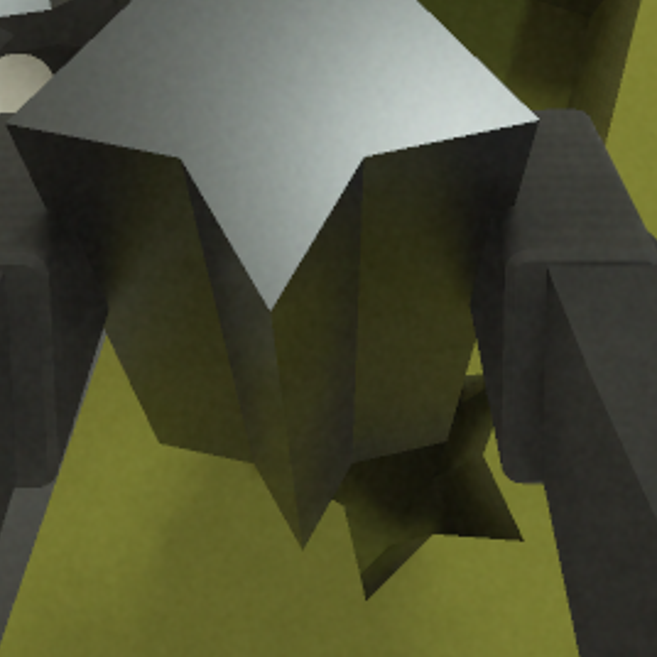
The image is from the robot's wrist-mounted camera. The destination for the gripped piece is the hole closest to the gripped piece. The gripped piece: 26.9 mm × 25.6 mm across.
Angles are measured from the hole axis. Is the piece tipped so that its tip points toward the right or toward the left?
Its tip points toward the right.

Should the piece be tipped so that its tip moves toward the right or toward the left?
Its tip should move toward the left.

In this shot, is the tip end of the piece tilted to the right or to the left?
It's tilted to the right.

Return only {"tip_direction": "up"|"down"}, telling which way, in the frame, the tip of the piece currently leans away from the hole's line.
{"tip_direction": "down"}

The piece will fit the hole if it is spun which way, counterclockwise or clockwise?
clockwise

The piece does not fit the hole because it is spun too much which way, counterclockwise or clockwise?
counterclockwise

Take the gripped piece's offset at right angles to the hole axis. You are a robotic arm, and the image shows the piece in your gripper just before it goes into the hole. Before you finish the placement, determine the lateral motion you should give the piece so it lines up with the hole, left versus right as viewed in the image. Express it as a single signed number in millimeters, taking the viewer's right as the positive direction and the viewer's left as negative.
+12.1 mm

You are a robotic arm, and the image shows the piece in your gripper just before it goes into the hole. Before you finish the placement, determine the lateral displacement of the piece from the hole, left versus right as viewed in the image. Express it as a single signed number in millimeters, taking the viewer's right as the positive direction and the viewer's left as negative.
-12.1 mm

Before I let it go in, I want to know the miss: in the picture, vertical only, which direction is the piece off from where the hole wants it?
Up

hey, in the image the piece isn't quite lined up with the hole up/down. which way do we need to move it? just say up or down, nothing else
down

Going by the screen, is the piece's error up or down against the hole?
The error is up on the screen.
